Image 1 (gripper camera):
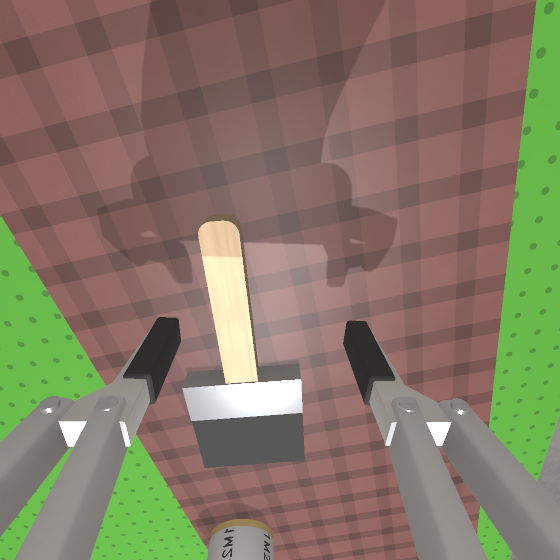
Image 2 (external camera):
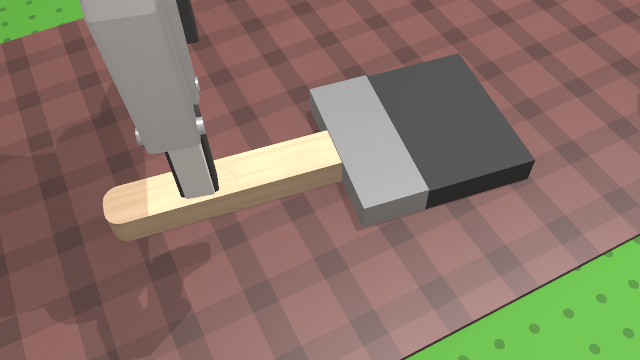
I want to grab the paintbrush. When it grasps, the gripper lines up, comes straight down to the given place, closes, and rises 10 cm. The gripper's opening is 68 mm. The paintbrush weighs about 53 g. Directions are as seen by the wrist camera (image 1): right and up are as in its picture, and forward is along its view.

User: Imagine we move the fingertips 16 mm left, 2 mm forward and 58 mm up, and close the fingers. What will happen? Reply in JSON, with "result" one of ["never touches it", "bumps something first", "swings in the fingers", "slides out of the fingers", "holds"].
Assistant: {"result": "never touches it"}
